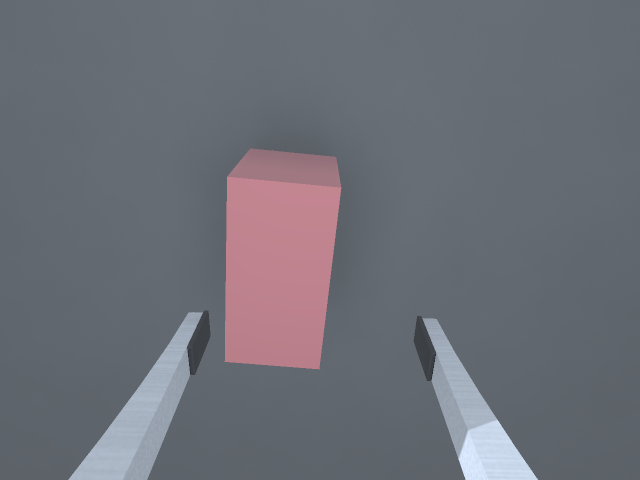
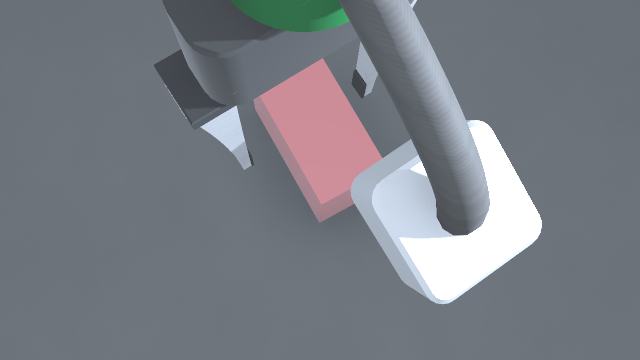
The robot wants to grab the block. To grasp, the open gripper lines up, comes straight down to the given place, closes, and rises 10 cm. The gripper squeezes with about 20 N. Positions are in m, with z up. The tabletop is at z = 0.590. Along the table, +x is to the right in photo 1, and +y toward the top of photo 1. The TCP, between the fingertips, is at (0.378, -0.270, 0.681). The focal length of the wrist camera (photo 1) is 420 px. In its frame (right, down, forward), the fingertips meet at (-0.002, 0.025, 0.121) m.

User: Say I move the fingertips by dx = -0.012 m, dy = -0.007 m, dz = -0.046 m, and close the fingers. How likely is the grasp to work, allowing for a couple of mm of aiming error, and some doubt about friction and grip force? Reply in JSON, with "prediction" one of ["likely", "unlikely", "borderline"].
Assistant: {"prediction": "likely"}
